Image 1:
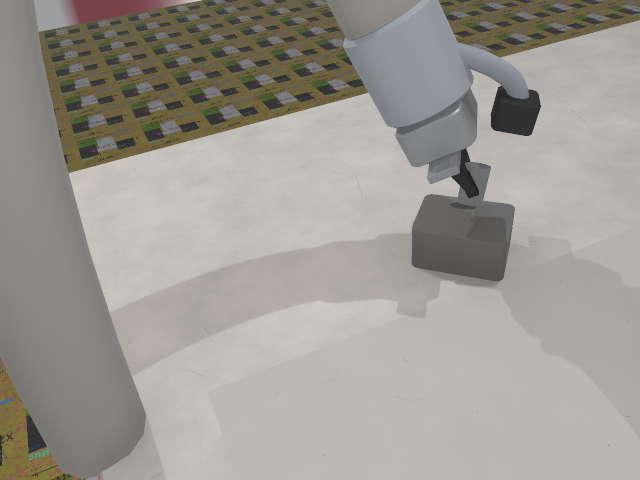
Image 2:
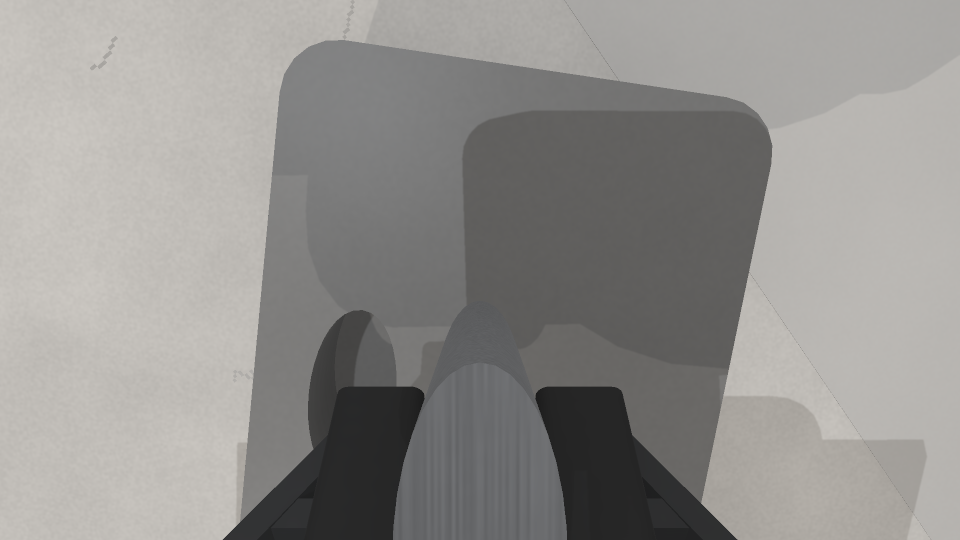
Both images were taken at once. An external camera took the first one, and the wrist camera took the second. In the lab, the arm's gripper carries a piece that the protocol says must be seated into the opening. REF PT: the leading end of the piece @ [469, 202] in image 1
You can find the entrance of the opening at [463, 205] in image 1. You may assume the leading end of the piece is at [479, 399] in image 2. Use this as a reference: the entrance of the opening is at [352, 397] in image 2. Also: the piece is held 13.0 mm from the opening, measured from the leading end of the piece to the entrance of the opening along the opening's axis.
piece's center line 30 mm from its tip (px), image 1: [477, 169]
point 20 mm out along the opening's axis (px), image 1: [464, 184]
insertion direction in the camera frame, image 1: [0.08, 0.81, 0.59]
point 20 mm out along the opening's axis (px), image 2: [313, 475]
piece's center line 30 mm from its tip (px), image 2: [479, 531]
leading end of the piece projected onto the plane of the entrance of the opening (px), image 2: [478, 360]
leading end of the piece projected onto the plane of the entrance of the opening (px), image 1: [468, 216]

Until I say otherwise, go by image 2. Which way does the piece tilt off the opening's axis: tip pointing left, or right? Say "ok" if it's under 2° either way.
right

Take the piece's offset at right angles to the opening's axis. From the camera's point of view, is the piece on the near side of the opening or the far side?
The near side.

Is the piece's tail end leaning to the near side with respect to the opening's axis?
yes

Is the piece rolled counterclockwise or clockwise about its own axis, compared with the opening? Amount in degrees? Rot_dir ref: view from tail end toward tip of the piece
counterclockwise, 8°

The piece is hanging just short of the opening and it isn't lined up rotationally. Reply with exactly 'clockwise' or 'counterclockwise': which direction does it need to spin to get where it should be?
clockwise
